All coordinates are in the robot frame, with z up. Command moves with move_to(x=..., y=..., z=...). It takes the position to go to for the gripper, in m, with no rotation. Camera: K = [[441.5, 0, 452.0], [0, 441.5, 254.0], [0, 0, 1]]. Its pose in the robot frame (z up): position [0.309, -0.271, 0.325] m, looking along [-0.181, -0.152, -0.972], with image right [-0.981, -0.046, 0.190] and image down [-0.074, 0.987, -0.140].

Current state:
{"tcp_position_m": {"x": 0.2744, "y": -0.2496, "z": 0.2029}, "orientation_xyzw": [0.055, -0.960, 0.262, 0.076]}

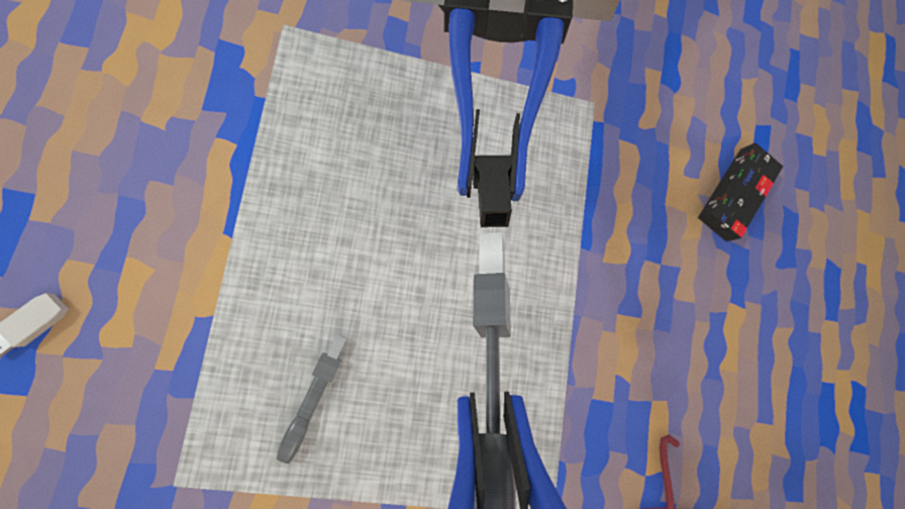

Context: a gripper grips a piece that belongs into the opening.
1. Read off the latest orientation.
[0.055, -0.960, 0.262, 0.076]
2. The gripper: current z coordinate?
0.2029
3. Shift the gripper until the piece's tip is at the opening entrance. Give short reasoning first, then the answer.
Now at {"x": 0.2744, "y": -0.2496, "z": 0.2029}
Move by {"x": -0.0024, "y": -0.0072, "z": -0.0052}
x: 0.2744 - 0.0024 = 0.2720
y: -0.2496 - 0.0072 = -0.2568
z: 0.2029 - 0.0052 = 0.1977
Answer: move_to(x=0.2720, y=-0.2568, z=0.1977)
